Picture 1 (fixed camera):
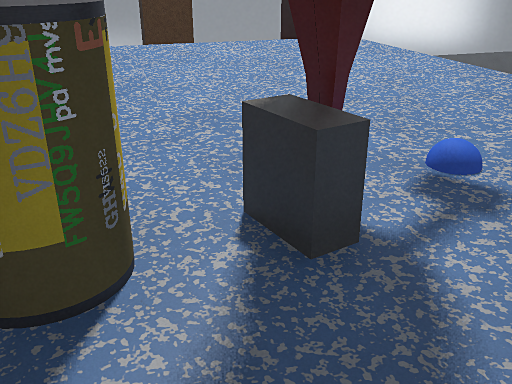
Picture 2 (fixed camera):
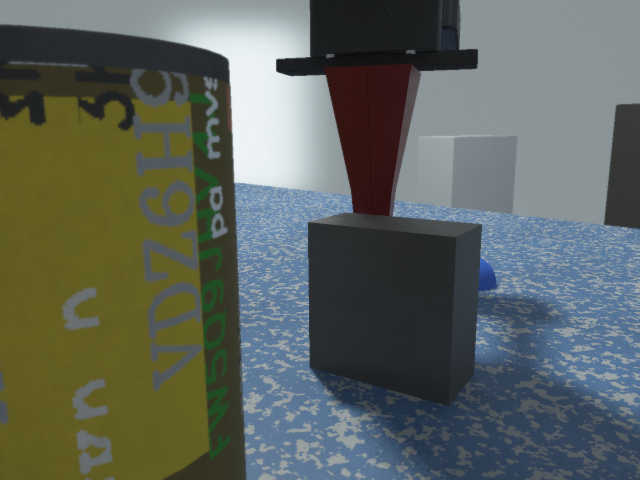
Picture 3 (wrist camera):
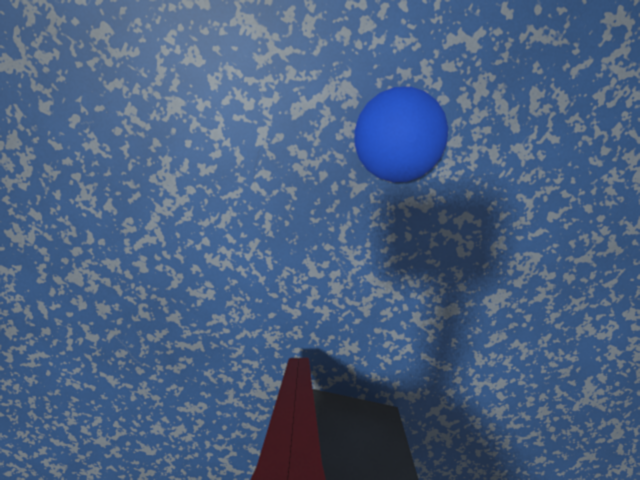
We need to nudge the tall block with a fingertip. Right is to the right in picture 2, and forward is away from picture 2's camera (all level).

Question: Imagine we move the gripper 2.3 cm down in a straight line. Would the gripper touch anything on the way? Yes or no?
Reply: Yes
